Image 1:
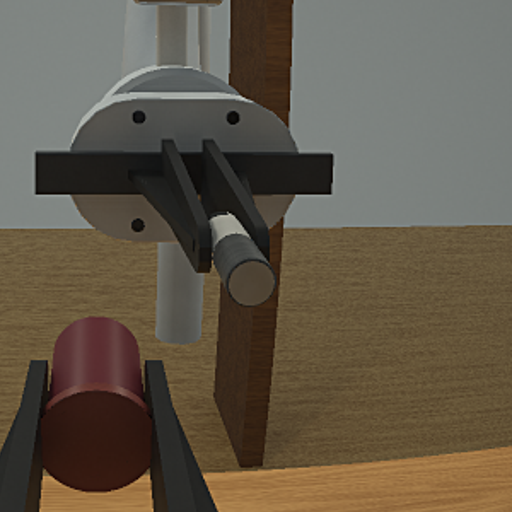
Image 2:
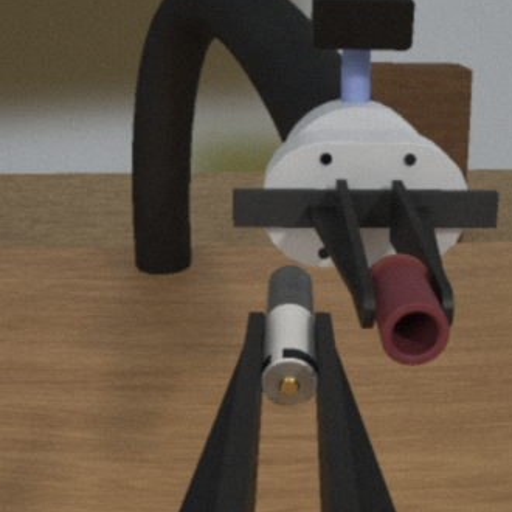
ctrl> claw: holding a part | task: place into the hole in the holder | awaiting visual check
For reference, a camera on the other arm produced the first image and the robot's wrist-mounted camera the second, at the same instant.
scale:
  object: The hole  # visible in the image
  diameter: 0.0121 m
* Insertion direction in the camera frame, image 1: [0.00, 0.25, -0.97]
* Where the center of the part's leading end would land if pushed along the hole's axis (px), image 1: (253, 287)
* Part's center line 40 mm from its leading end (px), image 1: (223, 235)
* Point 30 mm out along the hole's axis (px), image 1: (96, 299)
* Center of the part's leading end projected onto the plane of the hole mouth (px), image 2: (290, 281)
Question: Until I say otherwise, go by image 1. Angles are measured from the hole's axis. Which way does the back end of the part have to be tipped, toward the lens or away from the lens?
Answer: Toward the lens
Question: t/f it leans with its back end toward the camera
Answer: false
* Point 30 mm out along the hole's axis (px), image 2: (438, 394)
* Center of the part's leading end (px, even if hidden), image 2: (290, 284)
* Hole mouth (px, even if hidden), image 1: (96, 354)
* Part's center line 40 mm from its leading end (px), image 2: (289, 372)
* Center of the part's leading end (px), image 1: (251, 283)
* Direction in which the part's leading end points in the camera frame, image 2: [0.01, -0.27, 0.96]
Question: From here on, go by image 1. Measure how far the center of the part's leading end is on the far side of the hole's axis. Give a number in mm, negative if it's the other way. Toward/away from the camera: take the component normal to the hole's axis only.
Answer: -6.8
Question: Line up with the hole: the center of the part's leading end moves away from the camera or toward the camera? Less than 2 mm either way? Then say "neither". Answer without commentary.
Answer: Away
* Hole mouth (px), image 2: (415, 335)
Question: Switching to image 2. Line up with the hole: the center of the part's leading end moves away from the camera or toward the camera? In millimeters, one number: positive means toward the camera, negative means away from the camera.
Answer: -21.4
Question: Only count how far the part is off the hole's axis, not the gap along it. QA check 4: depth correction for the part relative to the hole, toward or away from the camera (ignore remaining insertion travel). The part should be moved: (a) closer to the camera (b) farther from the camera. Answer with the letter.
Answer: b
